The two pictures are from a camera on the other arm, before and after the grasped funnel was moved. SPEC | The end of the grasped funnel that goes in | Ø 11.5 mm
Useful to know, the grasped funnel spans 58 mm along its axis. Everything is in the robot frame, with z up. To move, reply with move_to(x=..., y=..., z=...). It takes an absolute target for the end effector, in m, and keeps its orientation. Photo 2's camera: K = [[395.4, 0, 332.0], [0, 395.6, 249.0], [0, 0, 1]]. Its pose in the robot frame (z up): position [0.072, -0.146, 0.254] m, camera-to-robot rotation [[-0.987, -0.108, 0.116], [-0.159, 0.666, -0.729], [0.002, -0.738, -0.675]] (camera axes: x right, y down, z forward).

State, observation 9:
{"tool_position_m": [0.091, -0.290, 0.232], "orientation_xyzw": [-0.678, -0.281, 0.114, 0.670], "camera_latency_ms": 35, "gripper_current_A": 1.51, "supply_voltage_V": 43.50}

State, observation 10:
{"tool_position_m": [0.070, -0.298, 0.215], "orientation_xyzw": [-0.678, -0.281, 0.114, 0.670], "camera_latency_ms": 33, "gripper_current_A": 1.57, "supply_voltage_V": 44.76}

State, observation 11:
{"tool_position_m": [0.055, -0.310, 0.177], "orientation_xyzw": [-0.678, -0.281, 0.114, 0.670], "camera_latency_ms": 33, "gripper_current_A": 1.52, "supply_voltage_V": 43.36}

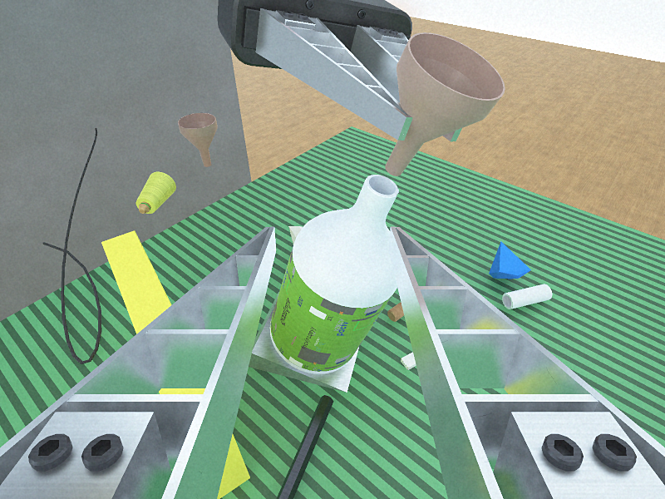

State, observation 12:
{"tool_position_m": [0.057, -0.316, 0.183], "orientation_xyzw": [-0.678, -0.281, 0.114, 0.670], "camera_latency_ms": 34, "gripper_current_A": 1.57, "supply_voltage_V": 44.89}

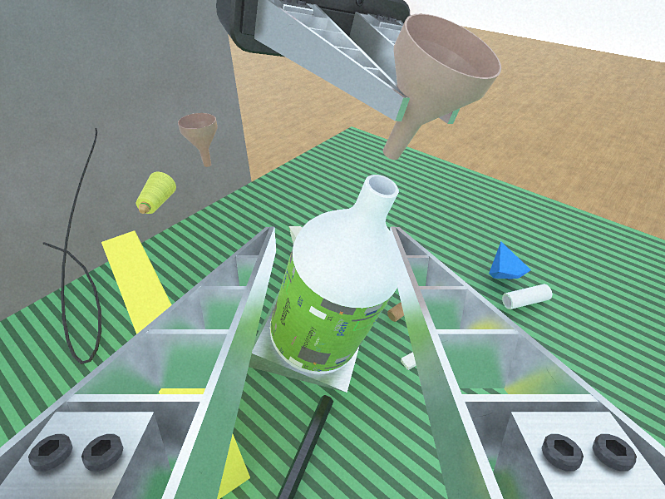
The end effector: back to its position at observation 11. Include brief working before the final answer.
Now at [0.057, -0.316, 0.183]
Move by [-0.002, 0.006, -0.006]
x: 0.057 - 0.002 = 0.055
y: -0.316 + 0.006 = -0.310
z: 0.183 - 0.006 = 0.177
=> move_to(x=0.055, y=-0.310, z=0.177)
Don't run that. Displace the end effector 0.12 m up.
move_to(x=0.057, y=-0.316, z=0.303)
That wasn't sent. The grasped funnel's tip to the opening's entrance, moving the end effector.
move_to(x=0.060, y=-0.302, z=0.173)
